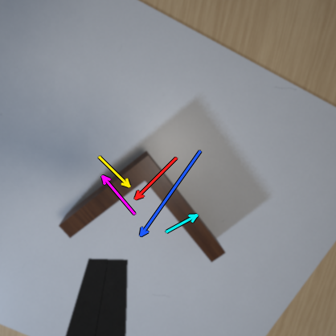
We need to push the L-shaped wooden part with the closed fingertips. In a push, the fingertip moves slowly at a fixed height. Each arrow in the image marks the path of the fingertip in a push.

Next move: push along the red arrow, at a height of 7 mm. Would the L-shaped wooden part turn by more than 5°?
Yes
